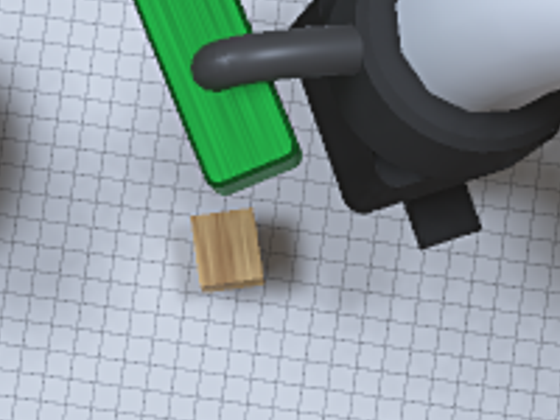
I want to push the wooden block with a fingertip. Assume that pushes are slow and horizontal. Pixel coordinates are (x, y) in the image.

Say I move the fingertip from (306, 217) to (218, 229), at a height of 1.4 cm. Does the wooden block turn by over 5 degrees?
Yes.
